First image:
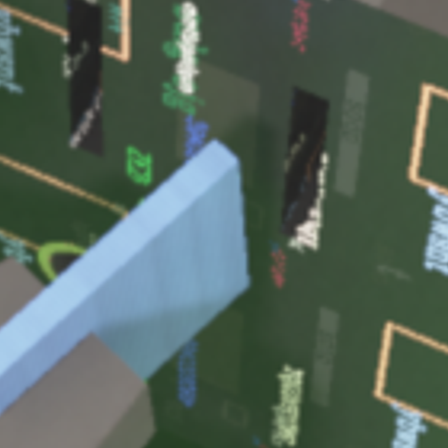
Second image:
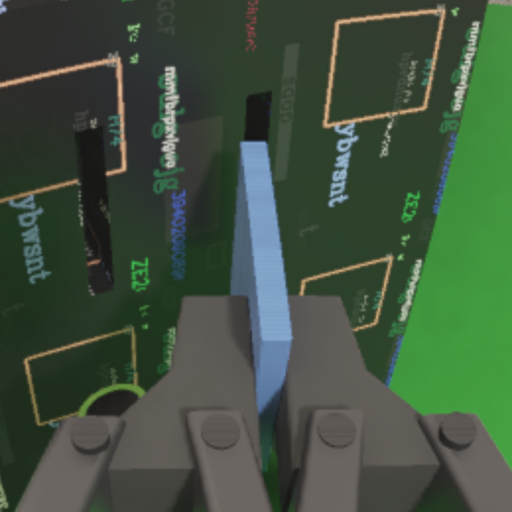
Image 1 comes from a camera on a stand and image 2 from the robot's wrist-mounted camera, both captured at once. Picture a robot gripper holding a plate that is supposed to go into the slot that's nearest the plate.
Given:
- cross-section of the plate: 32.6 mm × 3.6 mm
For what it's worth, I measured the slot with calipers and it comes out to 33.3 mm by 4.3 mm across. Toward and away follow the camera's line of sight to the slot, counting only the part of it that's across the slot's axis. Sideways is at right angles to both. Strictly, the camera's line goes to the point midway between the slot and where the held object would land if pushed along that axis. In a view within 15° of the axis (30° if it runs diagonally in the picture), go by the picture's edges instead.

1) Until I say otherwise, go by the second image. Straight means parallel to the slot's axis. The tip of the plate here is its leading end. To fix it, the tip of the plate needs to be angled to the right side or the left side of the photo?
It needs to be angled to the left side.
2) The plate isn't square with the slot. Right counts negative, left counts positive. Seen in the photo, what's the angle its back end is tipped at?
20°
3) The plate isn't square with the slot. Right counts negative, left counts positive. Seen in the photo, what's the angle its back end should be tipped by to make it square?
-20°
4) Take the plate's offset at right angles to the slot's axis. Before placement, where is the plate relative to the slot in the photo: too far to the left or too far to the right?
It's too far to the left.
